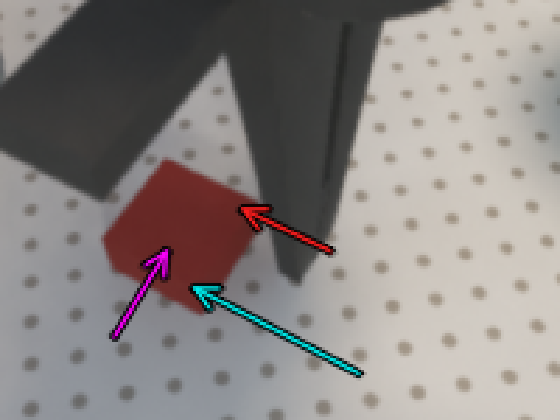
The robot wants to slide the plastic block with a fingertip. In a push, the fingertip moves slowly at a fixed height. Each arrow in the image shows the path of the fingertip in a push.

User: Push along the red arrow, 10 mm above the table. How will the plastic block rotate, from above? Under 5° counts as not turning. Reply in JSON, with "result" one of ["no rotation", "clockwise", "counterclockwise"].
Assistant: {"result": "counterclockwise"}
